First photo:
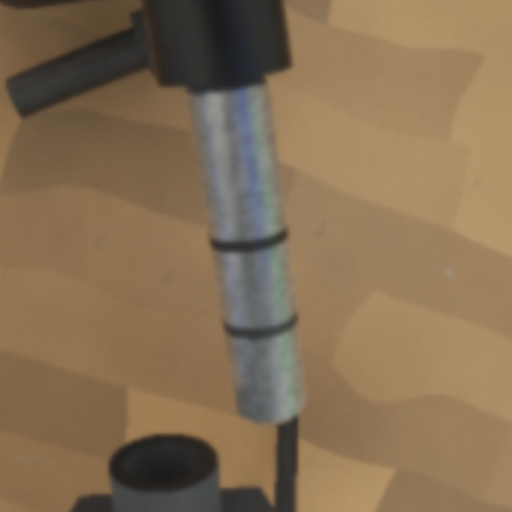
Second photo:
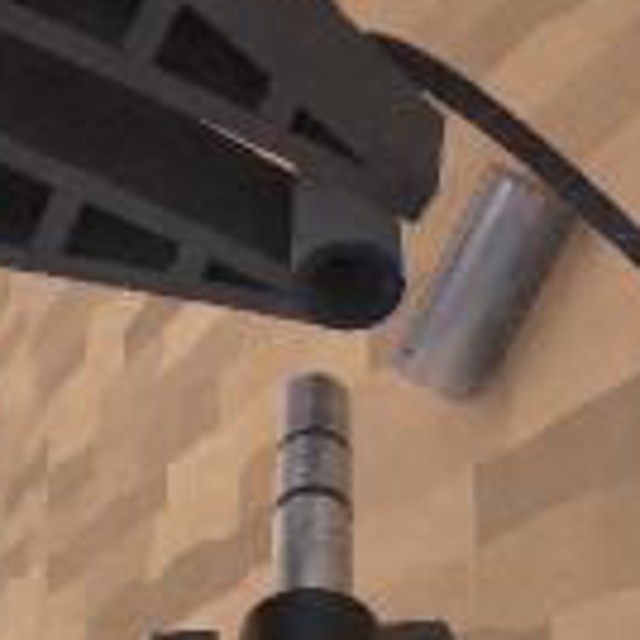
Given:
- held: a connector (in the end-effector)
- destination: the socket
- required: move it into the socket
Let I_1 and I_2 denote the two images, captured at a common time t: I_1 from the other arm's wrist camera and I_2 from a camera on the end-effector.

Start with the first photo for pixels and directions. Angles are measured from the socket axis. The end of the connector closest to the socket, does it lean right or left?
It leans right.

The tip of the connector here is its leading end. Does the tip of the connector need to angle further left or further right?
Further left

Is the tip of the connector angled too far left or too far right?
Too far right

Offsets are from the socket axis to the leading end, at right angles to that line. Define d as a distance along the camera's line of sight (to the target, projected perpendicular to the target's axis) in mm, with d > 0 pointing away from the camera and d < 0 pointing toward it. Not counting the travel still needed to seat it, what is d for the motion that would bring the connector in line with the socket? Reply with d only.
-2.0

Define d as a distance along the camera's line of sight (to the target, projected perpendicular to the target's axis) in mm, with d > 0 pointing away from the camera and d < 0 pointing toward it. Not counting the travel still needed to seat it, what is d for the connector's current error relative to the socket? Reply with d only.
2.0

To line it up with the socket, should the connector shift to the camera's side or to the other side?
the camera's side

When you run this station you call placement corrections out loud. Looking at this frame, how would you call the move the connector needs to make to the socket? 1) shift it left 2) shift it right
1

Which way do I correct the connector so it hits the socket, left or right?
left

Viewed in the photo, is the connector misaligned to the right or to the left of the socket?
Right

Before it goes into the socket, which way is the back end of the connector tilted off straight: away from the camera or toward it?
The back end is tilted 3° toward the camera.

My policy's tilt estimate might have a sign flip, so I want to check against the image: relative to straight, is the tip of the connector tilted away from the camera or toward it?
The tip is tilted away from the camera.

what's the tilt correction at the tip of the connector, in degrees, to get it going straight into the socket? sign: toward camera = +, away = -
+3°
